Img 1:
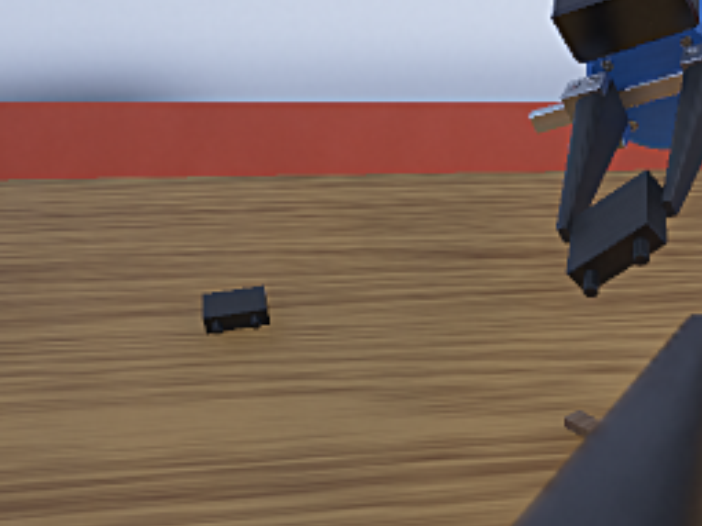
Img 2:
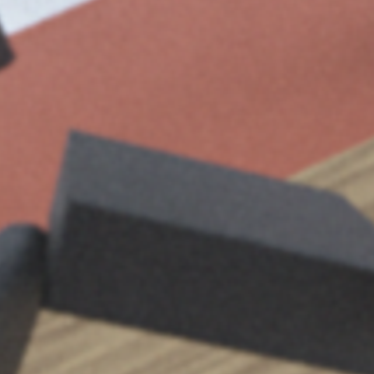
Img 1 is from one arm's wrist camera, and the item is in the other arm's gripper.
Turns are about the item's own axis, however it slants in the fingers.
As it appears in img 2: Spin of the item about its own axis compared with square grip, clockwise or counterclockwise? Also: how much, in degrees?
16° clockwise

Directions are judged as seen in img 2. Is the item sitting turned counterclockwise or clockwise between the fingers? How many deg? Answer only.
16° clockwise

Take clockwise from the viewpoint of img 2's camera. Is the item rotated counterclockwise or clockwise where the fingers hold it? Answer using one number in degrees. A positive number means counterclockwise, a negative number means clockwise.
-16

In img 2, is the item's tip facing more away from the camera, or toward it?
Away

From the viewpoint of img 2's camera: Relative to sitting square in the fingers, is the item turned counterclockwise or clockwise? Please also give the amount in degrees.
16° clockwise

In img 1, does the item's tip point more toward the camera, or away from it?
Toward
